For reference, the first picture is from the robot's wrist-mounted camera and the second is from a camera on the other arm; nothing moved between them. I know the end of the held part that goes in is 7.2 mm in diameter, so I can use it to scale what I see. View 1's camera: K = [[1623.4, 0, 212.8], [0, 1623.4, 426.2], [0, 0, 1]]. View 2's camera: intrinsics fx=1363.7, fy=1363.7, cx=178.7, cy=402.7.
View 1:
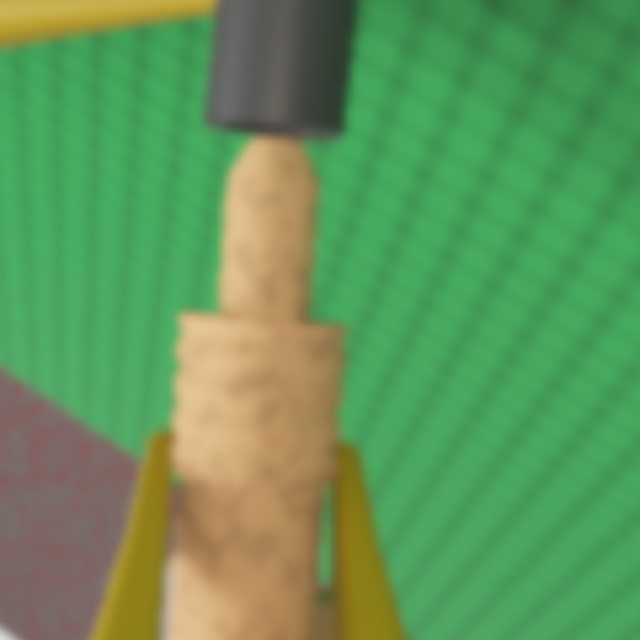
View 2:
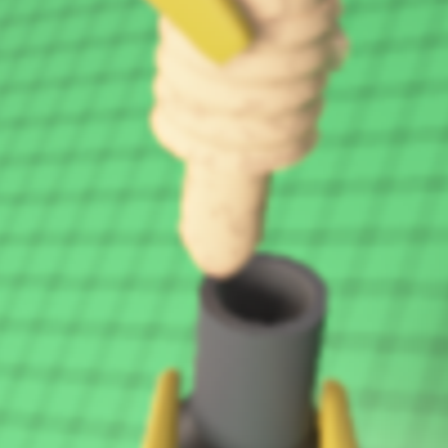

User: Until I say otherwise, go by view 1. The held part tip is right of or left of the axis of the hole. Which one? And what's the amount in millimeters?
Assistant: Right, 0.4 mm

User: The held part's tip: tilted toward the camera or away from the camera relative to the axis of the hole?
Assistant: Toward

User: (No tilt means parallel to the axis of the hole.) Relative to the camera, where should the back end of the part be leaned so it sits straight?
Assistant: Toward the camera

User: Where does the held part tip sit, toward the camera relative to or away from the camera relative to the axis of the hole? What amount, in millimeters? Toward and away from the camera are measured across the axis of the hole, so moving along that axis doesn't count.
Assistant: Toward, 4.8 mm

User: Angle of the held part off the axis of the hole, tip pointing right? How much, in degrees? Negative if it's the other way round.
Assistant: -2

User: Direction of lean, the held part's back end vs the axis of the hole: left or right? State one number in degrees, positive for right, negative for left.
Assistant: +2
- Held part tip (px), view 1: (277, 141)
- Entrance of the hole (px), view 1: (273, 131)
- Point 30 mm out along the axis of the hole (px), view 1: (235, 492)
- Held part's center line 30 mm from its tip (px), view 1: (250, 514)
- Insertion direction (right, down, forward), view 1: [0.10, -0.99, -0.07]
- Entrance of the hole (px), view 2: (264, 292)
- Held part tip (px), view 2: (219, 260)
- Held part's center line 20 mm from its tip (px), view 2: (244, 60)
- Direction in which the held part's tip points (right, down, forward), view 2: [-0.08, 0.72, 0.69]
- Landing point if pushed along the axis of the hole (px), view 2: (218, 271)
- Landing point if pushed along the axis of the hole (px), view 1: (279, 124)

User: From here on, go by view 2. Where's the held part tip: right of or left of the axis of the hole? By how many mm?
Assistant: Left, 4.2 mm

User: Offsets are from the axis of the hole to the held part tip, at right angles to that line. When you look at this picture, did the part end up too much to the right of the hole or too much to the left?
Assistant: left

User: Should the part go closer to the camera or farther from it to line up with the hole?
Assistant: Closer

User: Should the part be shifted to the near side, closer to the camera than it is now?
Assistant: Yes
